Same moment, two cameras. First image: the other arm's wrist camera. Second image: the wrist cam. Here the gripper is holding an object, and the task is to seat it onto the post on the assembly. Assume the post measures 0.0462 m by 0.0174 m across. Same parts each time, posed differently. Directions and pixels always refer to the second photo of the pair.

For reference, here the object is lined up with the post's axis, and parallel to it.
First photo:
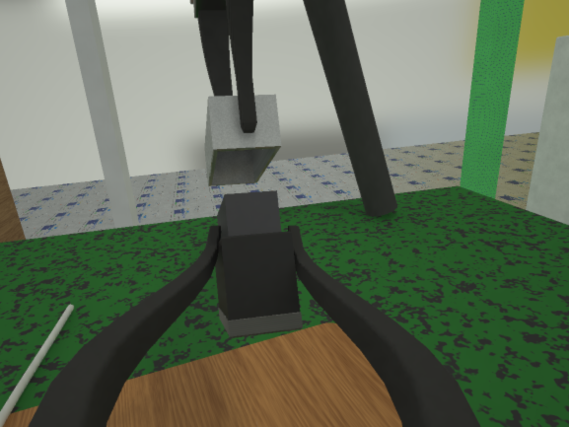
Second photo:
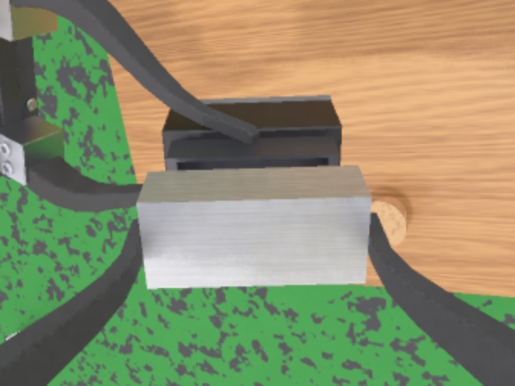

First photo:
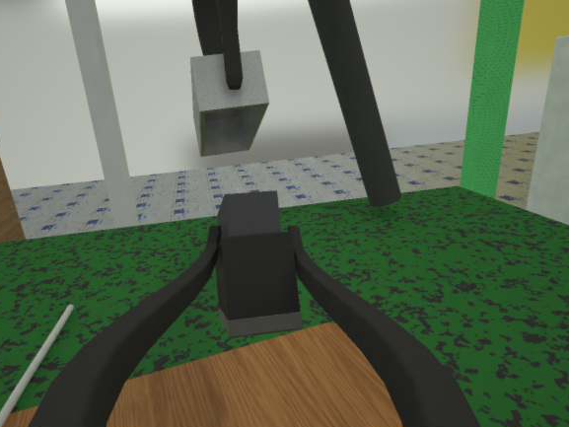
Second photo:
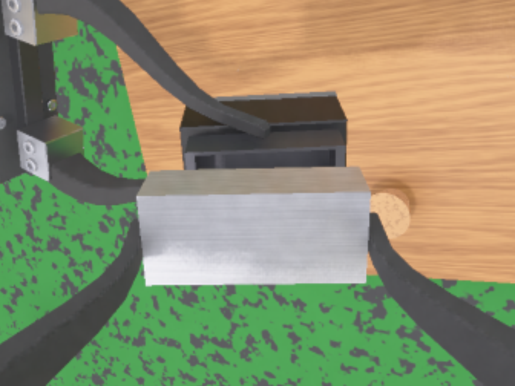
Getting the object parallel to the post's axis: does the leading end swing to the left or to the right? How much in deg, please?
Left, 1 degree

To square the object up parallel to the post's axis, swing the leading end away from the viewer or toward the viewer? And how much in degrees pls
Toward, 5 degrees

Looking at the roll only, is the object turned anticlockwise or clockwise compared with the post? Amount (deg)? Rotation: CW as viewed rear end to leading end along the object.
Clockwise, 1 degree

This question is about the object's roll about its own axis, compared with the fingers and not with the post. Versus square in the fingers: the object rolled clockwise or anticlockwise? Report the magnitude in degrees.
0 degrees

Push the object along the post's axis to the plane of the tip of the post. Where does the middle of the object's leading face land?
(253, 168)

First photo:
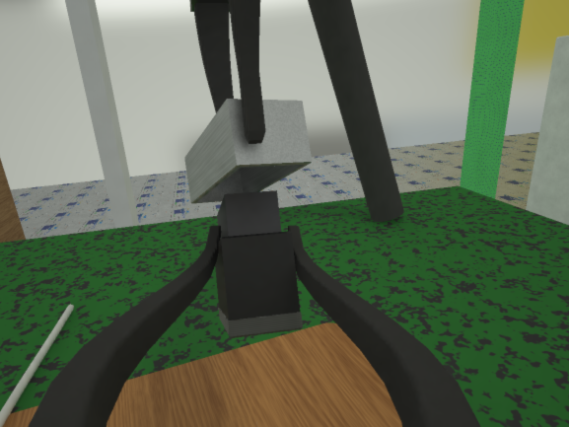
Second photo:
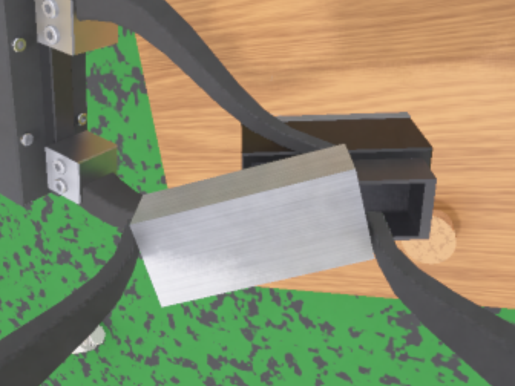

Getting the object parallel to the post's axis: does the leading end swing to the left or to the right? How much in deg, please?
Left, 1 degree

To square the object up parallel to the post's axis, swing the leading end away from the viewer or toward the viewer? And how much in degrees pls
Toward, 3 degrees

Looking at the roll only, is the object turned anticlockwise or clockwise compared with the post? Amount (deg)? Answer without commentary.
Anticlockwise, 14 degrees

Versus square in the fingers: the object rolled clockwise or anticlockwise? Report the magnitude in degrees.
Anticlockwise, 14 degrees

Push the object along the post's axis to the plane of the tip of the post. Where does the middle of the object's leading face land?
(253, 206)

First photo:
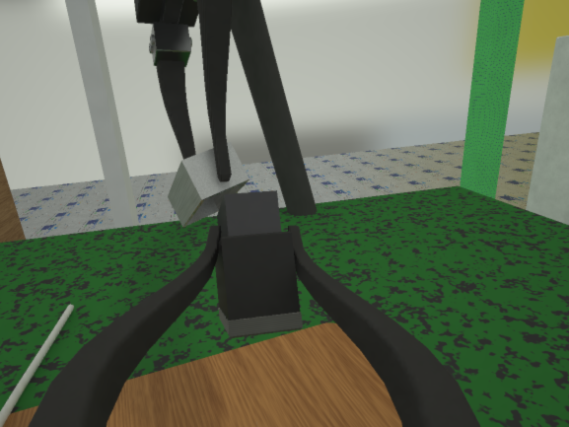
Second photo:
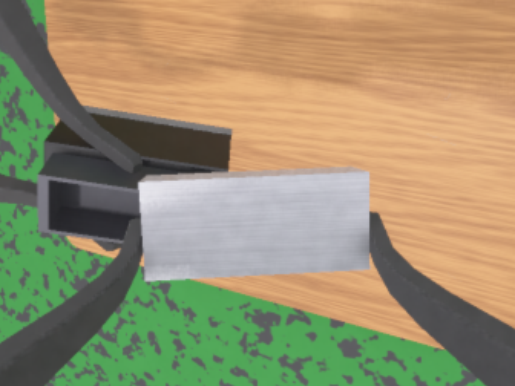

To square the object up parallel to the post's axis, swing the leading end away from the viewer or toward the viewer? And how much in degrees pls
Toward, 22 degrees

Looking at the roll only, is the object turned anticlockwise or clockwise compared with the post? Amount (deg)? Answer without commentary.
Anticlockwise, 11 degrees

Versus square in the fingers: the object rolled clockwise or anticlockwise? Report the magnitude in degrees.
Anticlockwise, 1 degree

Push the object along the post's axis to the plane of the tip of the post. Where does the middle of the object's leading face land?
(251, 203)

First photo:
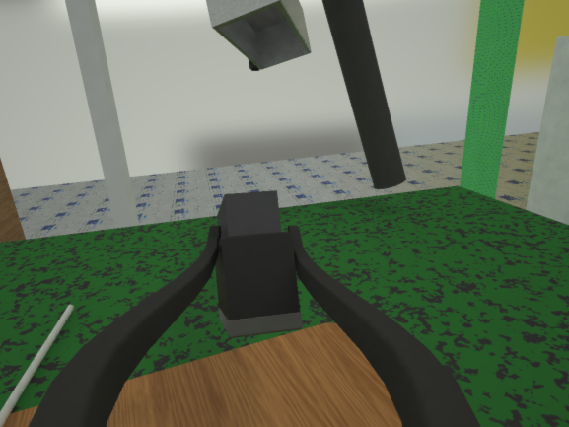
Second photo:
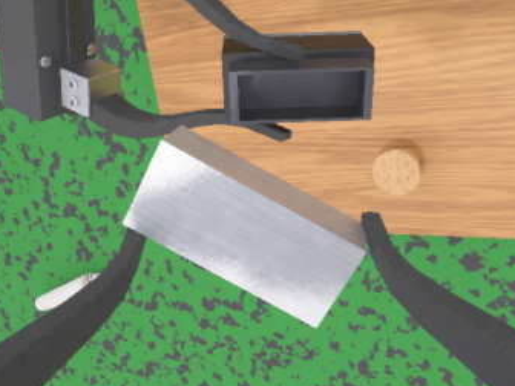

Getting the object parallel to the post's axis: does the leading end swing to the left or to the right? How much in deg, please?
Left, 7 degrees

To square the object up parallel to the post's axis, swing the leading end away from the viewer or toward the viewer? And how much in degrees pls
Toward, 9 degrees

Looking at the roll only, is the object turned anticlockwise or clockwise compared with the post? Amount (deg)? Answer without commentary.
Clockwise, 28 degrees

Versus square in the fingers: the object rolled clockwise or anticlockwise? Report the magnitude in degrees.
Clockwise, 29 degrees

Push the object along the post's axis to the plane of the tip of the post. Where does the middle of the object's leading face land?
(250, 136)

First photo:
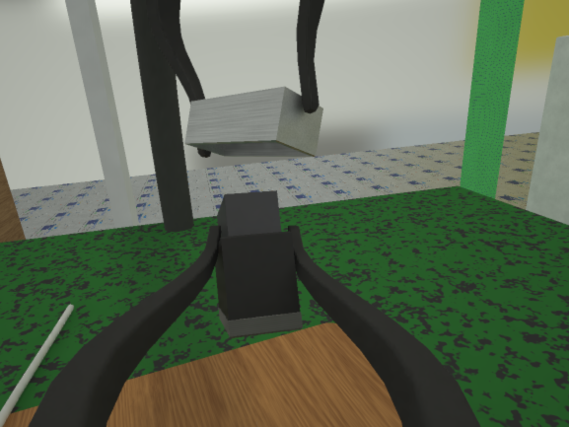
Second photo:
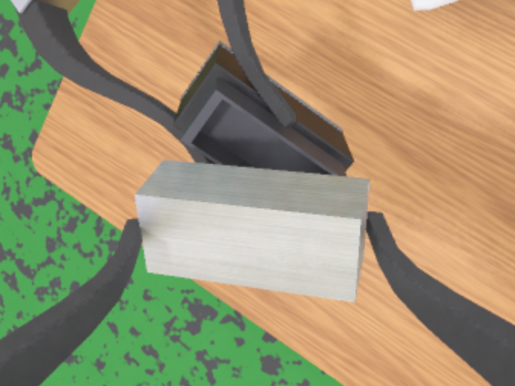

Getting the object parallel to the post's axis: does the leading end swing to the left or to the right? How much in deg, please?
Left, 16 degrees

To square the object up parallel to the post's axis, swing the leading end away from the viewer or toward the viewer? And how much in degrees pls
Away, 5 degrees

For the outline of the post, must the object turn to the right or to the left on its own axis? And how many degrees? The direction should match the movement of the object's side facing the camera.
Right, 37 degrees

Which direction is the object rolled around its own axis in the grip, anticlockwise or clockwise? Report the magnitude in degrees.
Anticlockwise, 1 degree

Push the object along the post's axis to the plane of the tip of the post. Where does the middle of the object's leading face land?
(261, 173)
